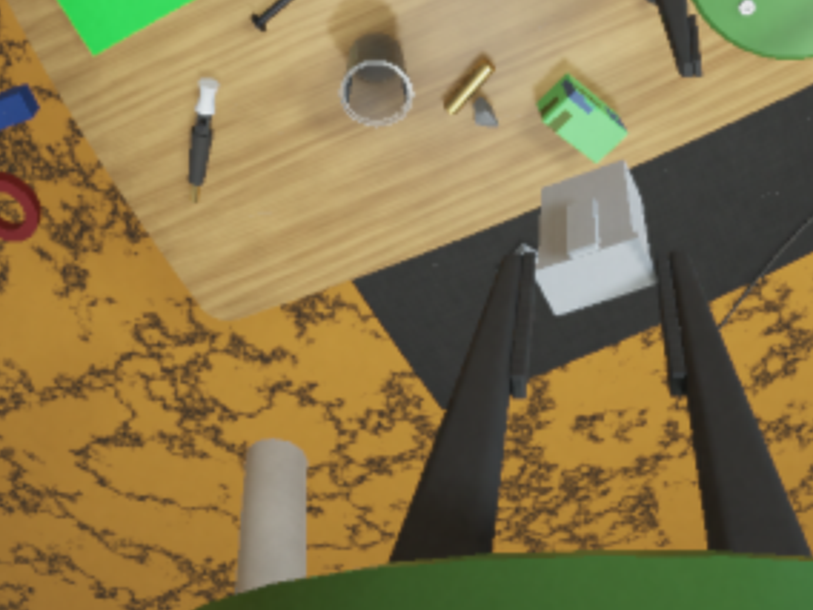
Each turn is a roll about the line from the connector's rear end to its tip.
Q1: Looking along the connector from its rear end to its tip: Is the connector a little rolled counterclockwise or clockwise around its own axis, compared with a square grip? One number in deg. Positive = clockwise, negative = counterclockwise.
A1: -21
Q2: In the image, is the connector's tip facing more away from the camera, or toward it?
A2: away
